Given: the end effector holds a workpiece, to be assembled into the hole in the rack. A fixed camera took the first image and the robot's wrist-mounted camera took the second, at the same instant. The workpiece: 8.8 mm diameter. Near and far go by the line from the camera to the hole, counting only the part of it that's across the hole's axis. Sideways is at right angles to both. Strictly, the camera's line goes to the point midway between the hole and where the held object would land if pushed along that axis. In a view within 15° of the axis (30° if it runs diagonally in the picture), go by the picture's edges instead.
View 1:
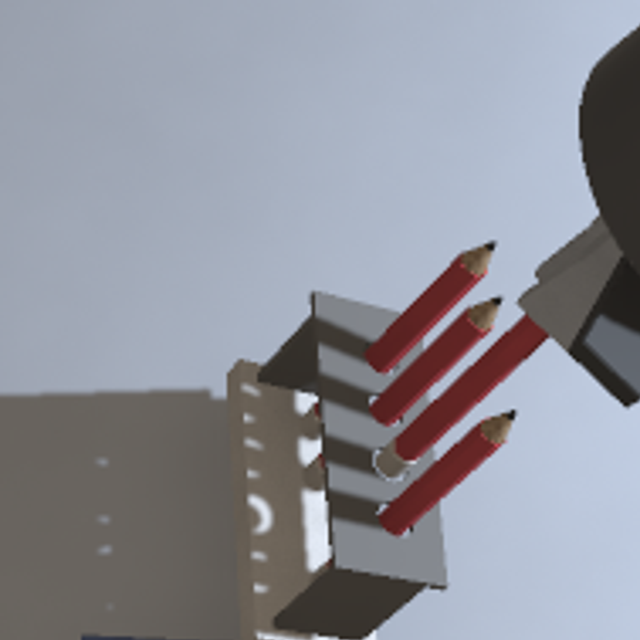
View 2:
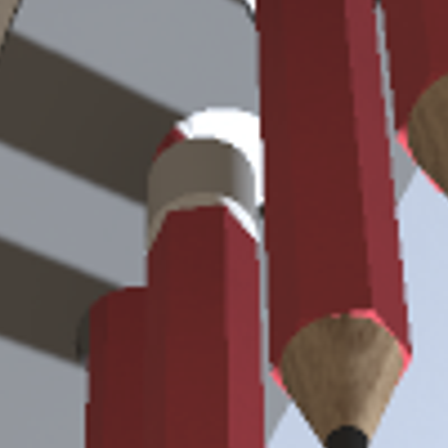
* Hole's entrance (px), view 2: (220, 172)
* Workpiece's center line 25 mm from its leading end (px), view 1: (433, 423)
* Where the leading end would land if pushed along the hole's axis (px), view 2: (201, 178)
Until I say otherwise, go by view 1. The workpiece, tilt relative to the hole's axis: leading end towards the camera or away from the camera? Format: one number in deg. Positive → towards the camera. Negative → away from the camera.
0
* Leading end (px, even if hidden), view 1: (387, 466)
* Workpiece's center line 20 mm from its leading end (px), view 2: (202, 318)
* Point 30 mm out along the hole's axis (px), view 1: (446, 412)
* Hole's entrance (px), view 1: (390, 463)
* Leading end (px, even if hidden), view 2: (201, 179)
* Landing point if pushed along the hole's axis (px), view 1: (387, 466)
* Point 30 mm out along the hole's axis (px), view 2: (224, 387)
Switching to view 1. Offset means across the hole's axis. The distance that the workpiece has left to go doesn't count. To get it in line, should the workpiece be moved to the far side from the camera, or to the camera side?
To the far side from the camera, 1.7 mm.
